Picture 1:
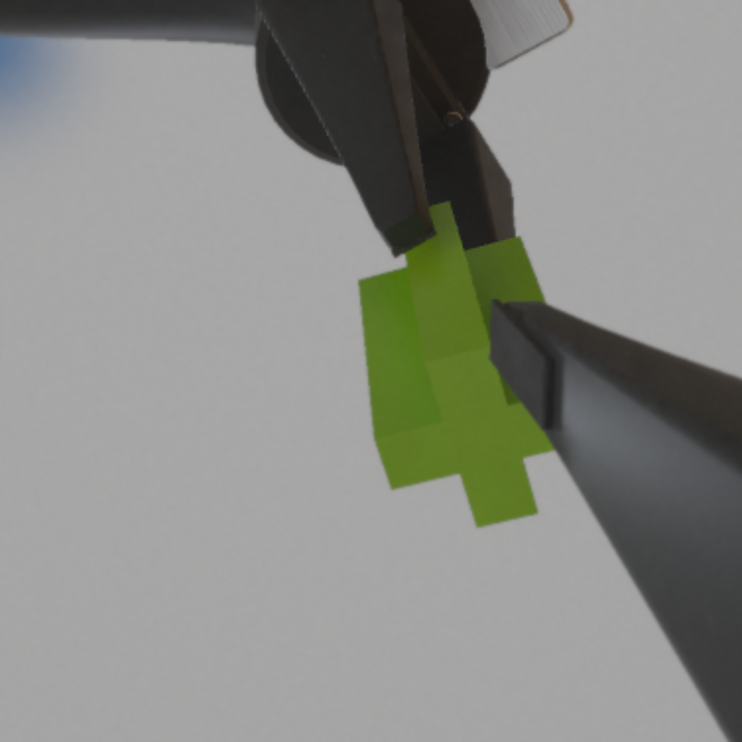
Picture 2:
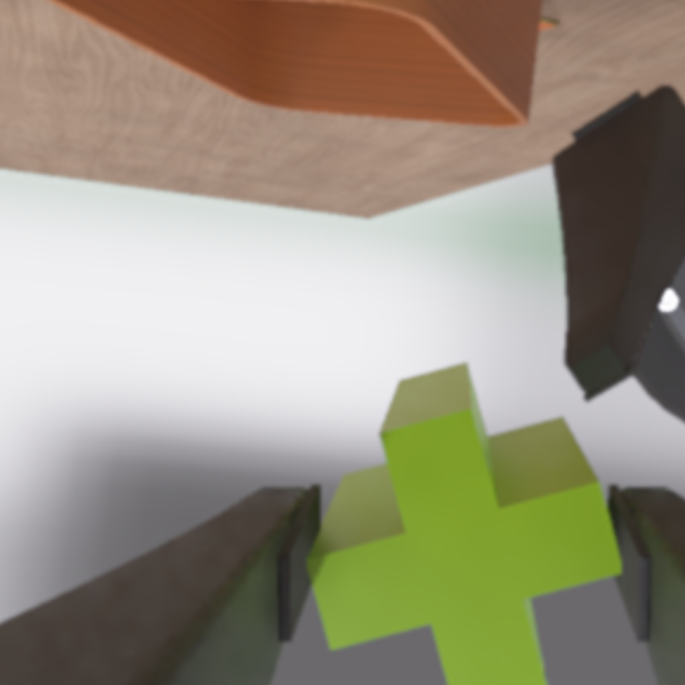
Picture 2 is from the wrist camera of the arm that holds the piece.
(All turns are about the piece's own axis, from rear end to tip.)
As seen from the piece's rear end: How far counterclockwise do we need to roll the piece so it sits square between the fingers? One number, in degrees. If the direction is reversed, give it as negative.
-15
